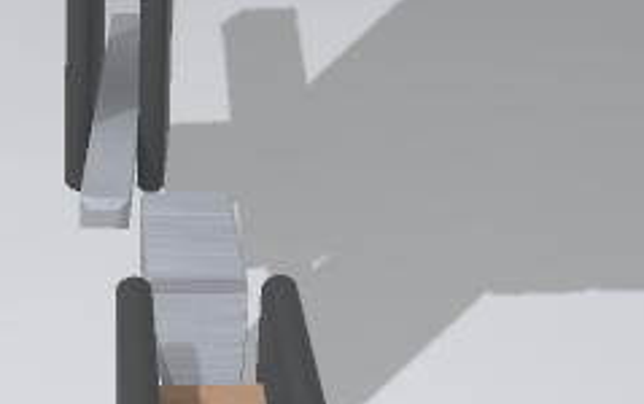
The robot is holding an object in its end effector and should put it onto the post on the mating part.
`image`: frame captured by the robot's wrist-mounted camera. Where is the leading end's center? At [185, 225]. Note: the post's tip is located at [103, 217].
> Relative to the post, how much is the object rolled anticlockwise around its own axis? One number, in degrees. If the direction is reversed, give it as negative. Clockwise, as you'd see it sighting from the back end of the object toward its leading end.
0
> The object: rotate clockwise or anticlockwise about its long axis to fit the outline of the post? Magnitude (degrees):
0 degrees
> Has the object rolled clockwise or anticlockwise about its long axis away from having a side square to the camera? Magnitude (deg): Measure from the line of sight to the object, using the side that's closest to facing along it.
7 degrees clockwise
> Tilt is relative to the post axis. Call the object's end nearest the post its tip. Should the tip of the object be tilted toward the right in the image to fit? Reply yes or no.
yes
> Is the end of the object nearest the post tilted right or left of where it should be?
left
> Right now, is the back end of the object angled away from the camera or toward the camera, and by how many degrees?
Toward the camera, 3 degrees
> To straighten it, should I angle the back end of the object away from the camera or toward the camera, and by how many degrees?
Away from the camera, 3 degrees
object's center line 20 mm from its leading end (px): [196, 322]
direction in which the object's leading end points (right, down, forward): [-0.06, -0.48, 0.88]
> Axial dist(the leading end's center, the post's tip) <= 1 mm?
yes
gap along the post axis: 0.09 cm
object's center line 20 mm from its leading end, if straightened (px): [179, 330]
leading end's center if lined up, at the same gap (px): [103, 221]
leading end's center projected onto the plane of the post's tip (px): [185, 220]
